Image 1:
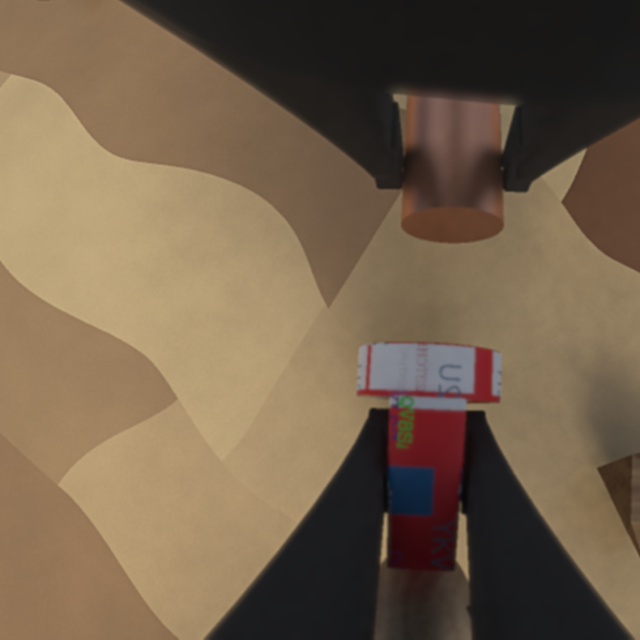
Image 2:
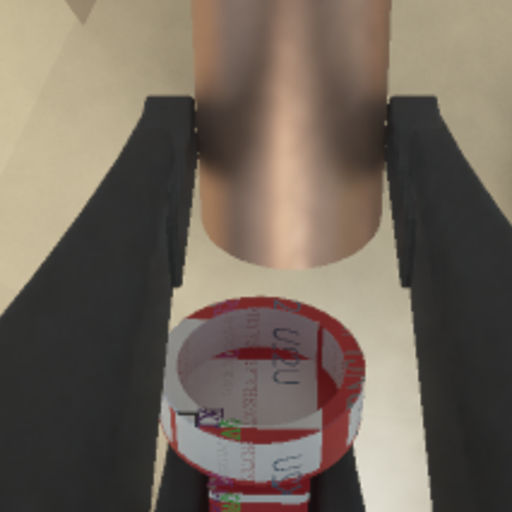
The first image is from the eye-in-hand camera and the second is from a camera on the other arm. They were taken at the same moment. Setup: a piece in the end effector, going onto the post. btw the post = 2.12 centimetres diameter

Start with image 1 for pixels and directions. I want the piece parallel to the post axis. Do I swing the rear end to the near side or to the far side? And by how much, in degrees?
1 degree to the near side
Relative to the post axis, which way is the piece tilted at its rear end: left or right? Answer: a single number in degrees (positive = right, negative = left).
-1
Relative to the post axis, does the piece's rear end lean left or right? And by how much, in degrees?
1 degree left
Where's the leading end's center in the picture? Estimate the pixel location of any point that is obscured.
[430, 351]
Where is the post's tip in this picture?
[452, 226]
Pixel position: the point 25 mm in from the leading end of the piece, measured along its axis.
[424, 481]
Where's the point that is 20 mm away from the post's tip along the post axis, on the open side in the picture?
[451, 322]
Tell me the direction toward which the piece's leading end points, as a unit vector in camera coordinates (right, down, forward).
[0.04, -0.96, 0.29]
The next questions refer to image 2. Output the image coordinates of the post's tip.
[291, 212]
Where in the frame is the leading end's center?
[260, 364]
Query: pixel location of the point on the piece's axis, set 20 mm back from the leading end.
[259, 454]
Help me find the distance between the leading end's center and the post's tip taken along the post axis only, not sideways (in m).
0.0258
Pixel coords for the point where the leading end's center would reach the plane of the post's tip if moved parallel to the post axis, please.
[257, 212]
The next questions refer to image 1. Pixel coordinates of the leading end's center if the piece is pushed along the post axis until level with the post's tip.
[433, 226]
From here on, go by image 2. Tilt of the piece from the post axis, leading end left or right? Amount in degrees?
1 degree right
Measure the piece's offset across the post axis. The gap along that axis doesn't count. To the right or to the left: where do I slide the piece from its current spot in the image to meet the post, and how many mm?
To the right, 3.9 mm
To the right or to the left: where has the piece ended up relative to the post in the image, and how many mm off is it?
To the left, 3.9 mm
